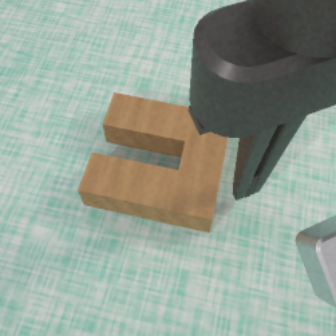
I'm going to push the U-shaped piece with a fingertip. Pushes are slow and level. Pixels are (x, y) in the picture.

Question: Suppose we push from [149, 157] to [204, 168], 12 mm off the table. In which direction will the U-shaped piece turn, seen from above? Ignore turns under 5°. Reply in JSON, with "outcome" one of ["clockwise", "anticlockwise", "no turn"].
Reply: {"outcome": "no turn"}
